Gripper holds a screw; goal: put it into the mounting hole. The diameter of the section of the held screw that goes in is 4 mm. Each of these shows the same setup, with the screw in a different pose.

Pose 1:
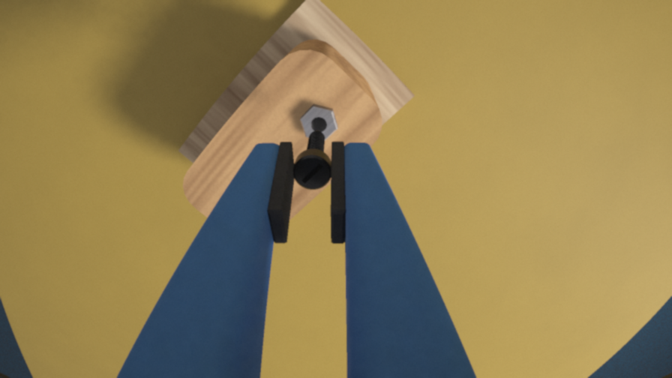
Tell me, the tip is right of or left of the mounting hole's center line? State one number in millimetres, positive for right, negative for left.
0
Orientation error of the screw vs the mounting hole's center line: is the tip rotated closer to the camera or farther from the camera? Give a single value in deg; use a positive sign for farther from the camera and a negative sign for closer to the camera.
0
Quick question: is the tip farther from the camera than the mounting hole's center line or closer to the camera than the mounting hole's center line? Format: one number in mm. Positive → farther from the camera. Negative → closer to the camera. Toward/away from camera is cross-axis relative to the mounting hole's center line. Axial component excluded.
0
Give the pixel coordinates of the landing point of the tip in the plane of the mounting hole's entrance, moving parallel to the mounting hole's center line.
[318, 124]
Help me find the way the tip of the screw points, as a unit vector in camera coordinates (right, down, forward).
[0.00, -0.48, 0.88]

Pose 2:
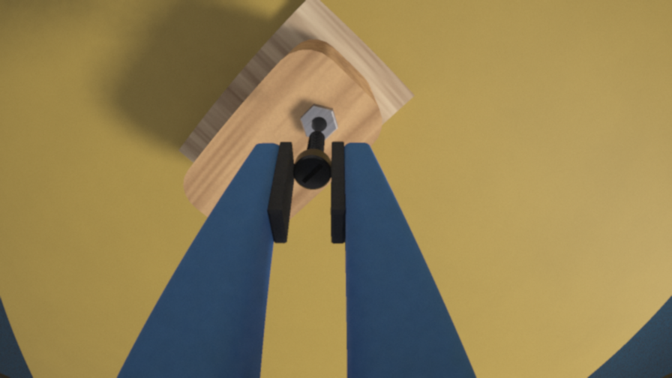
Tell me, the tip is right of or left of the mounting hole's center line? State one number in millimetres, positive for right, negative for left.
0
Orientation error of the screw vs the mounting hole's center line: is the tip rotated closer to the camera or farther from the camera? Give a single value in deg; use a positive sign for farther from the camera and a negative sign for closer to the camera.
0
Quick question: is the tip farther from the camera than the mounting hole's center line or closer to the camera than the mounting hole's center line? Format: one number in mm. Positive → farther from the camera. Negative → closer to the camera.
0
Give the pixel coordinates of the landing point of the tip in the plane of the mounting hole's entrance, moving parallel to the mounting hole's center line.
[318, 124]
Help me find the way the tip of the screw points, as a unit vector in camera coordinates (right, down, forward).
[0.00, -0.48, 0.88]

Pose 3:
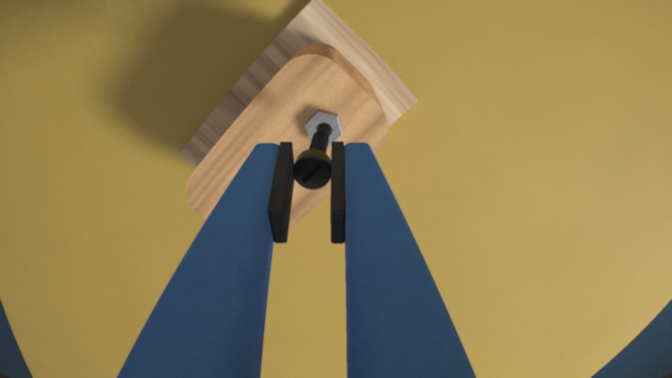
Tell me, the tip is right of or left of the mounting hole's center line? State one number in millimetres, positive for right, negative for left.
-1
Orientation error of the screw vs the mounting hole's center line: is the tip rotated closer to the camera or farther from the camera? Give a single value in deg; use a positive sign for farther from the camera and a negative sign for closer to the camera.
-1
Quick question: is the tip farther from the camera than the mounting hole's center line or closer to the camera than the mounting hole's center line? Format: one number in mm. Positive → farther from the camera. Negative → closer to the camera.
-1
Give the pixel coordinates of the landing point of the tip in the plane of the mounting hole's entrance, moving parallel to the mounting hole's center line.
[322, 126]
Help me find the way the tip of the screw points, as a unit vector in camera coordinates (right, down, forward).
[0.05, -0.49, 0.87]

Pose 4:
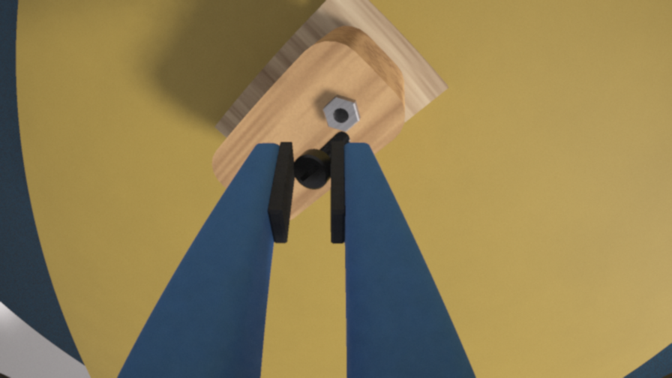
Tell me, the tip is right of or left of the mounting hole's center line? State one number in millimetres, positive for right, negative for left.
3
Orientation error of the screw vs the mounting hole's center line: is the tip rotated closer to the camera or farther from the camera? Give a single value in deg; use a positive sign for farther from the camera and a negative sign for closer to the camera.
0
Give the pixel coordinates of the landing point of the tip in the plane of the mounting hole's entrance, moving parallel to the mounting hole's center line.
[349, 118]
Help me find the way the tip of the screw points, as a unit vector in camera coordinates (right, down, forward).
[0.34, -0.46, 0.82]

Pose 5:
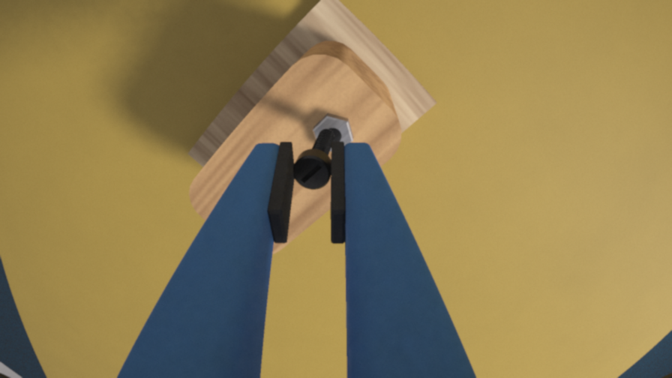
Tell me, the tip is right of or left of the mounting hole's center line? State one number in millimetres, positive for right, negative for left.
-1
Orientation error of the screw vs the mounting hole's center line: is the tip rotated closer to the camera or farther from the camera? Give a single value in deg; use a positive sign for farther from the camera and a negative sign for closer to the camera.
-2
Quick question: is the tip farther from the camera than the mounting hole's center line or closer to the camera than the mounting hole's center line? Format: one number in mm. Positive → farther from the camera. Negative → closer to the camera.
-1
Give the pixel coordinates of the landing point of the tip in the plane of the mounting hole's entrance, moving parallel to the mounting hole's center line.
[327, 132]
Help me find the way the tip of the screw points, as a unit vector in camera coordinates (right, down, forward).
[0.13, -0.50, 0.85]

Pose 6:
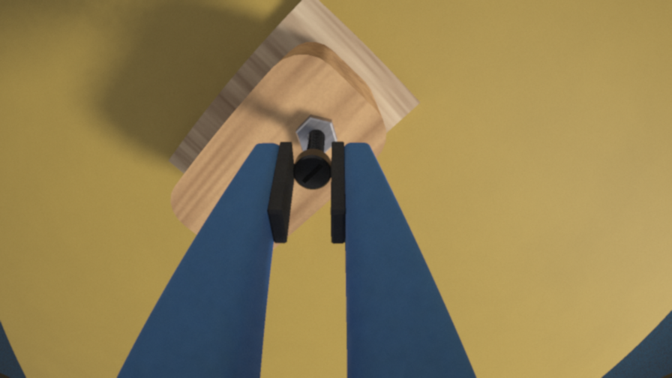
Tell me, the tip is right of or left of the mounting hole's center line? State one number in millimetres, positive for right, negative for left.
0
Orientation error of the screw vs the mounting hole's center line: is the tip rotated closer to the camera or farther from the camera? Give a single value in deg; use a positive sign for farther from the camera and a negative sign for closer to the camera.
0
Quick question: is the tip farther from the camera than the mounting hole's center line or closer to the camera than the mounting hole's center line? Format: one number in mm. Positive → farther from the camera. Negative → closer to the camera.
0
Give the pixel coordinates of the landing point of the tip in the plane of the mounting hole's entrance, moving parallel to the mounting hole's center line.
[317, 137]
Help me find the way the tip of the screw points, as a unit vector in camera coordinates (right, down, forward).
[0.00, -0.48, 0.88]
